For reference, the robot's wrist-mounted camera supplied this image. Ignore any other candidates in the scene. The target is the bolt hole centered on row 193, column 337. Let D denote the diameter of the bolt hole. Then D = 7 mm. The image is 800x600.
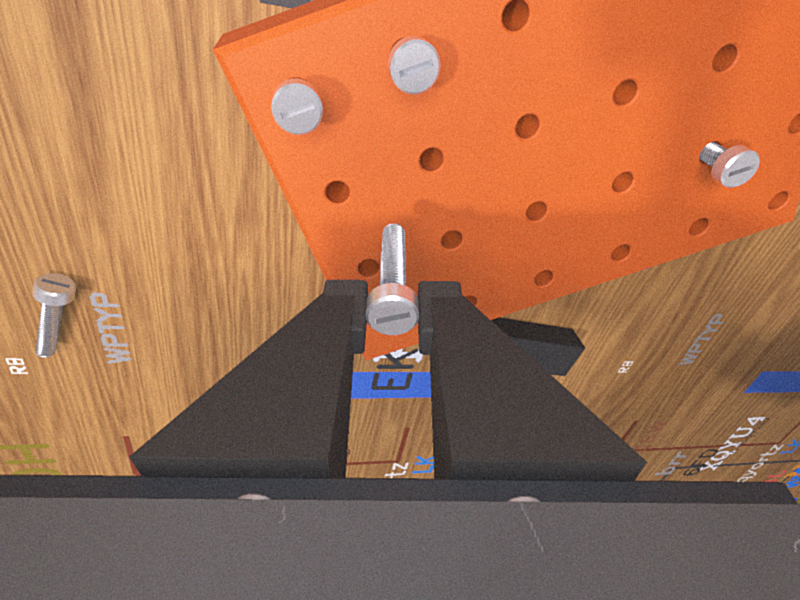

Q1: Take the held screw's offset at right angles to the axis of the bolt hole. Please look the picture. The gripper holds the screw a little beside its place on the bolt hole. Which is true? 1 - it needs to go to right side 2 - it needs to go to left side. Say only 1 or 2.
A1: 2
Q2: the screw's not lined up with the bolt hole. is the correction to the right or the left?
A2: to the left
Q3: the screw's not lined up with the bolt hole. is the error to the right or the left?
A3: to the right
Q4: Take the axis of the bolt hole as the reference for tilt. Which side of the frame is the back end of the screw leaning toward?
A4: Left
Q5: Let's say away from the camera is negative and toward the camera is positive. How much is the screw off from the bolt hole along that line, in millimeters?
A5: -5 mm
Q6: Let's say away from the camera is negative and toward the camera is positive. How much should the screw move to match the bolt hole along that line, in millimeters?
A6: +5 mm
